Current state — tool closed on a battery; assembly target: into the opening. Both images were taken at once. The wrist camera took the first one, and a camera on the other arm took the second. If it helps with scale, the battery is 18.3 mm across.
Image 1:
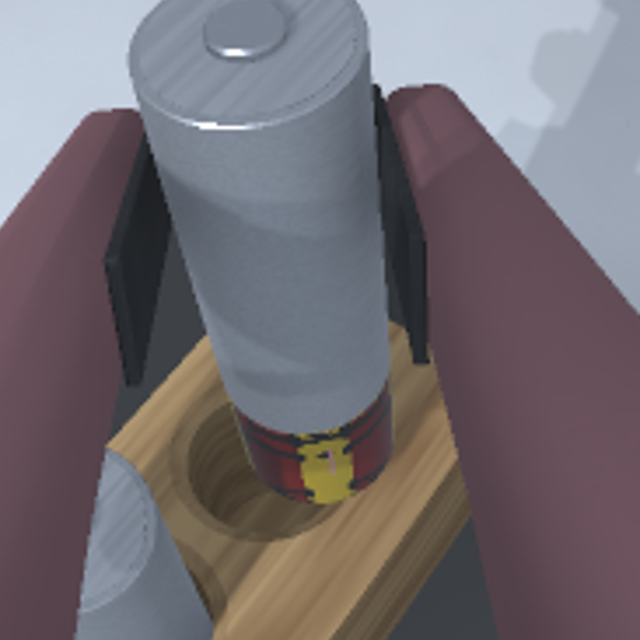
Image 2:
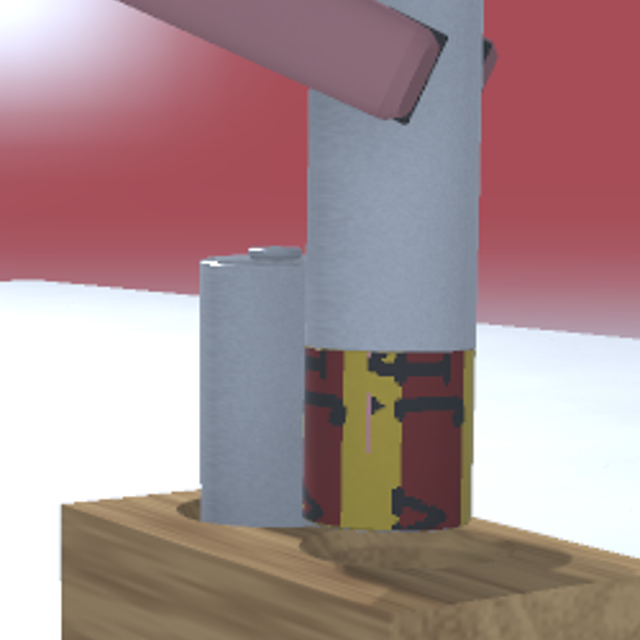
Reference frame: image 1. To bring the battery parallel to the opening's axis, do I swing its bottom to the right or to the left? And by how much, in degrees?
2 degrees left
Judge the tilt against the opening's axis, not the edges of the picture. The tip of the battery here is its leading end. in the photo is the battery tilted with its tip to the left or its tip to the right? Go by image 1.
right
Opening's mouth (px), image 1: (263, 453)
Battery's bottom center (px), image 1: (320, 437)
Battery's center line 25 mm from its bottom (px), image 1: (299, 328)
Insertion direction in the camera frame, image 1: [0.03, 0.72, 0.69]
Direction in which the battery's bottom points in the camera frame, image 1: [0.07, 0.72, 0.69]
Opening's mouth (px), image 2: (407, 546)
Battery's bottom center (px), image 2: (386, 520)
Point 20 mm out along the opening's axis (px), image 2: (408, 367)
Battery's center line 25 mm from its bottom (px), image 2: (391, 288)
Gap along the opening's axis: 4.2 mm
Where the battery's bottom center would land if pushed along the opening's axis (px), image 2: (386, 558)
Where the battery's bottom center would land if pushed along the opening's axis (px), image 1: (321, 451)
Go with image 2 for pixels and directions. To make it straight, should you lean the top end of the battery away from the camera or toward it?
toward
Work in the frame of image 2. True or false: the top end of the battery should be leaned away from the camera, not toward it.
False
